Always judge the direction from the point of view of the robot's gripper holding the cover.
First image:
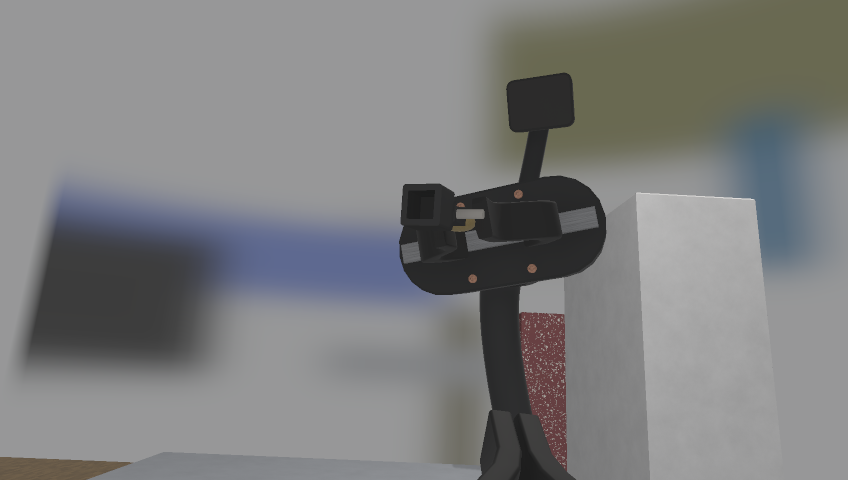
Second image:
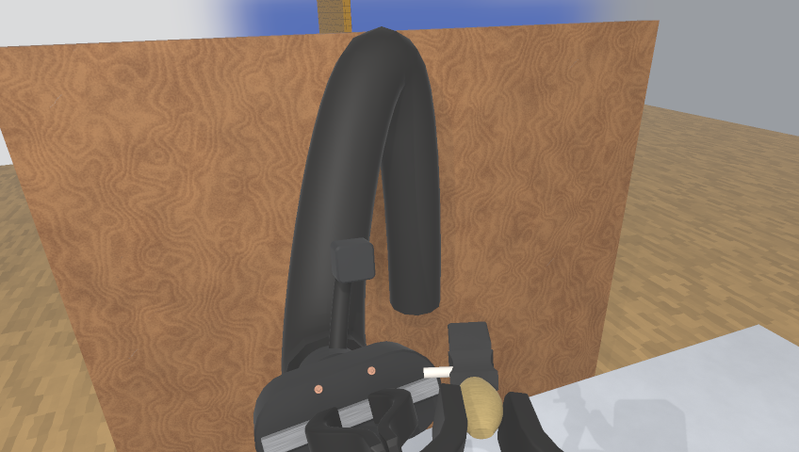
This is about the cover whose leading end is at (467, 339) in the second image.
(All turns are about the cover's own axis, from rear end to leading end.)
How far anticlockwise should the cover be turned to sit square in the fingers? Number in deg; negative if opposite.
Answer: -13

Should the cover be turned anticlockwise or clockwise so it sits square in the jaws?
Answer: clockwise
